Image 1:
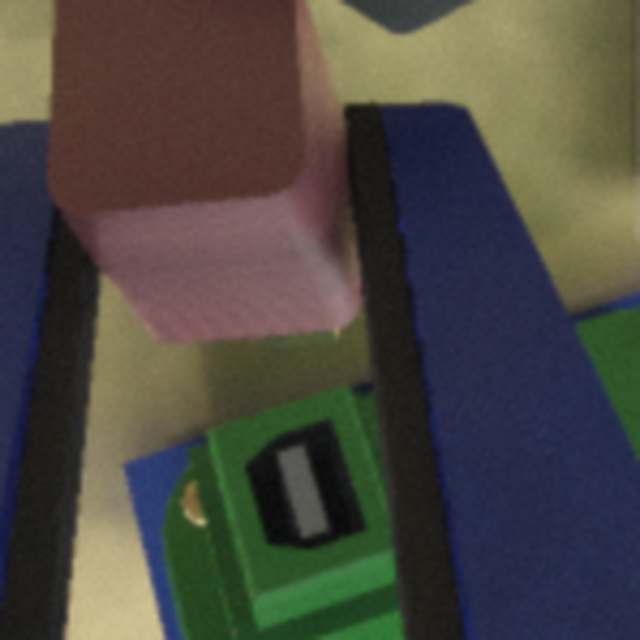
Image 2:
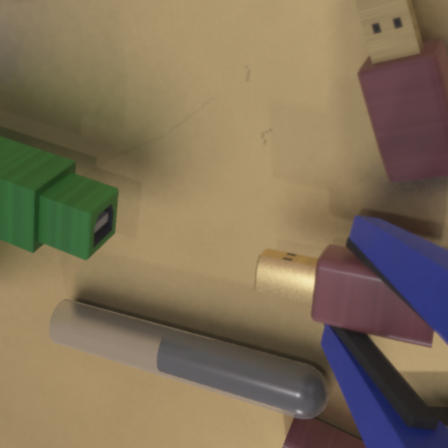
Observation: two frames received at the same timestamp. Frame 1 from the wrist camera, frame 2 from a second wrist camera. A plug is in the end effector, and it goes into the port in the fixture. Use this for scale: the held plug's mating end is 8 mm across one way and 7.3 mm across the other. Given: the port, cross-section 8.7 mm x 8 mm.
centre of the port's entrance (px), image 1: (302, 488)
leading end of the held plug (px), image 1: (281, 283)
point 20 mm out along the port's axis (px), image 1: (301, 423)
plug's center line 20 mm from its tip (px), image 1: (224, 171)
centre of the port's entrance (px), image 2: (103, 224)
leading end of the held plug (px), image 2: (260, 268)
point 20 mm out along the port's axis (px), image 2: (186, 254)
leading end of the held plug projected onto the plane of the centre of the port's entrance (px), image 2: (114, 215)
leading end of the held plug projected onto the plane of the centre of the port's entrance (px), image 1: (286, 421)

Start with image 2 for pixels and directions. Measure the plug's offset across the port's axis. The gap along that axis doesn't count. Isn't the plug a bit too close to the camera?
No

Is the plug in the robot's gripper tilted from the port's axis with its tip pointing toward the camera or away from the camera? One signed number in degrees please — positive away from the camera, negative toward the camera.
3

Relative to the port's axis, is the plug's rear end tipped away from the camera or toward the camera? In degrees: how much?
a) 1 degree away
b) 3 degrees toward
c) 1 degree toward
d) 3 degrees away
b

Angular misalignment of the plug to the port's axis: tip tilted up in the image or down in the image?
down

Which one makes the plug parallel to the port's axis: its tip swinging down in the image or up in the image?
up

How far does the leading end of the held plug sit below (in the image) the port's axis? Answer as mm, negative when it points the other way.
-2.7

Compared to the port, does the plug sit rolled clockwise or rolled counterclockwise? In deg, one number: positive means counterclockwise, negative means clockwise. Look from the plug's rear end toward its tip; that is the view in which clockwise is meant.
-15

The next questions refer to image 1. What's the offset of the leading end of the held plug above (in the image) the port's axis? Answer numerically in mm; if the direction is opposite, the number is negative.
5.0

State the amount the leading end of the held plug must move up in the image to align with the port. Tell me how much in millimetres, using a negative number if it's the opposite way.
-5.0
